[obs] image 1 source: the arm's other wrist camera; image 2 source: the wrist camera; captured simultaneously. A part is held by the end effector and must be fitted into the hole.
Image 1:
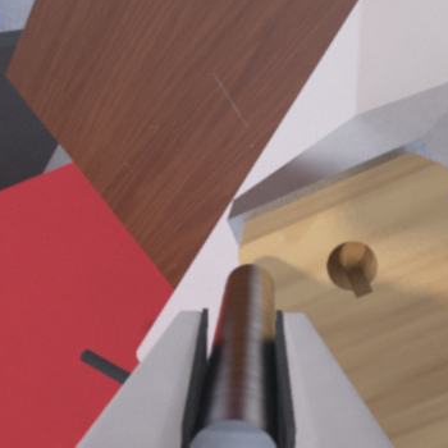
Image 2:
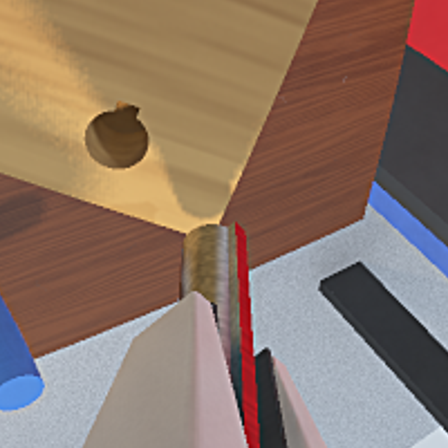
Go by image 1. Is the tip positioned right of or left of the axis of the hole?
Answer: left
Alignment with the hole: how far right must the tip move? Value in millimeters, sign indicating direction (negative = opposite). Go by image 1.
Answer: 25
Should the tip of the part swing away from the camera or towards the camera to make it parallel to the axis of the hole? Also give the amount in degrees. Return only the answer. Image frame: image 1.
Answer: 0°
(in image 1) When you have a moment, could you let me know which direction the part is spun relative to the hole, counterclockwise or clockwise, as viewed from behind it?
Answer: Clockwise
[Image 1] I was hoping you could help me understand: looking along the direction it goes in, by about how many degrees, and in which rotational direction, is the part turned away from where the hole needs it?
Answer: 26° clockwise
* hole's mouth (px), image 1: x=352, y=266
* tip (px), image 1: x=249, y=287
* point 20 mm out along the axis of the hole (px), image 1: x=368, y=298
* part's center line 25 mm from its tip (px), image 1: x=244, y=341
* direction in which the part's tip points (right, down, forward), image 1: [0.02, -0.09, 1.00]
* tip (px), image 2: x=211, y=248
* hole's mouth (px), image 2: x=116, y=140
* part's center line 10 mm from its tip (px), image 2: x=211, y=280
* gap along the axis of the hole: 12 mm
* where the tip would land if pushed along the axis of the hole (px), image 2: x=211, y=214
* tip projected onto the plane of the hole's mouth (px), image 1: x=251, y=268
